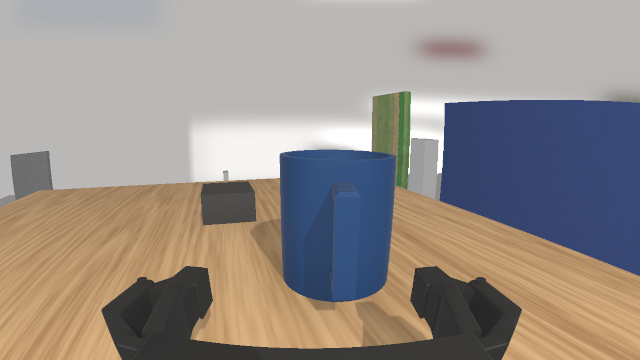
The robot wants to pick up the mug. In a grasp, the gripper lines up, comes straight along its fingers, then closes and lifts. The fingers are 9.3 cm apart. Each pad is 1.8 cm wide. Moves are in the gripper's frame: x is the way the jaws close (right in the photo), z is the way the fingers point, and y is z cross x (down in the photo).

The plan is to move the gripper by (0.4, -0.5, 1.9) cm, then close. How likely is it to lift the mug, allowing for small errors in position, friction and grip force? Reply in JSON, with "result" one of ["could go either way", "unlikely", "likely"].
{"result": "unlikely"}

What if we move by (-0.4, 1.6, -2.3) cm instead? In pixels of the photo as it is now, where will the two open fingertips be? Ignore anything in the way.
(192, 340) and (413, 342)
